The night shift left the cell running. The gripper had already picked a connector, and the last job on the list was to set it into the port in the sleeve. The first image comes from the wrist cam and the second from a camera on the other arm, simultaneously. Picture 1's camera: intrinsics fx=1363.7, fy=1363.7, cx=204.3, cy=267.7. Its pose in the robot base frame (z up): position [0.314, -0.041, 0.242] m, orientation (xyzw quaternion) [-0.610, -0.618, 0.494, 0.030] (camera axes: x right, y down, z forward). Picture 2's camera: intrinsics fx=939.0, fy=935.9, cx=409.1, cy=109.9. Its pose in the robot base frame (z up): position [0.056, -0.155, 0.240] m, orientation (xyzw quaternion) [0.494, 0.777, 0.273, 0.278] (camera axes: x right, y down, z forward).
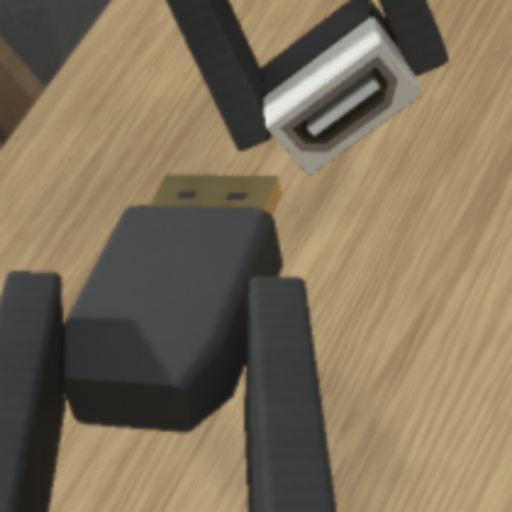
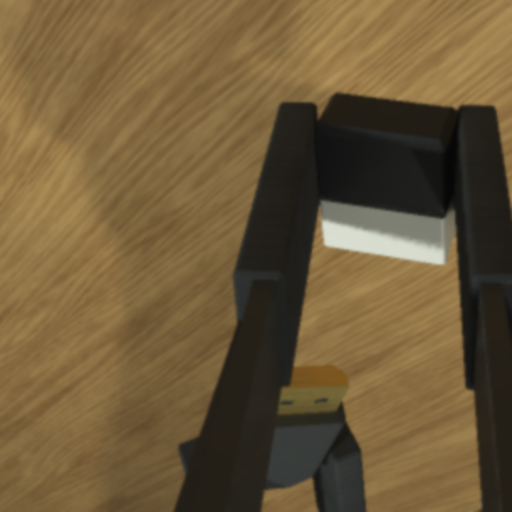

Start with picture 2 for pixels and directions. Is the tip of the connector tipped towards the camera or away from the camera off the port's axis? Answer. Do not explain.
Towards
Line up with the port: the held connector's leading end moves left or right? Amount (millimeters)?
Right, 15.6 mm
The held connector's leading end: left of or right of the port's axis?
Left
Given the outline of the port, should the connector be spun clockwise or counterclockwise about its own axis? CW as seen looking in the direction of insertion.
Counterclockwise
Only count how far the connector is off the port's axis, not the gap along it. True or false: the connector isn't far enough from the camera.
True
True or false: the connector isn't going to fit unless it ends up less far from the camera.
False
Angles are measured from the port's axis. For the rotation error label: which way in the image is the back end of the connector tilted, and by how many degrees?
Left, 20°
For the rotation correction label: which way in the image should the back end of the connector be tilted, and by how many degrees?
Right, 20°
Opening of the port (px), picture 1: x=344, y=110
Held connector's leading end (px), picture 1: x=225, y=189
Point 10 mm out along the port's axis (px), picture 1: x=351, y=138
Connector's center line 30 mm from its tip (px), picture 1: x=146, y=362
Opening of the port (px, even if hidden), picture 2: x=391, y=234
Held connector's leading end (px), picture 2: x=308, y=376
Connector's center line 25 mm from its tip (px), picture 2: x=272, y=446
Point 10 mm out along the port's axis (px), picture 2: x=393, y=278
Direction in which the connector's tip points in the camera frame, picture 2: [0.34, -0.70, -0.63]
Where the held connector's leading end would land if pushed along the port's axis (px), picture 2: x=294, y=269
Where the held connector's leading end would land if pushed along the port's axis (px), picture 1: x=222, y=108
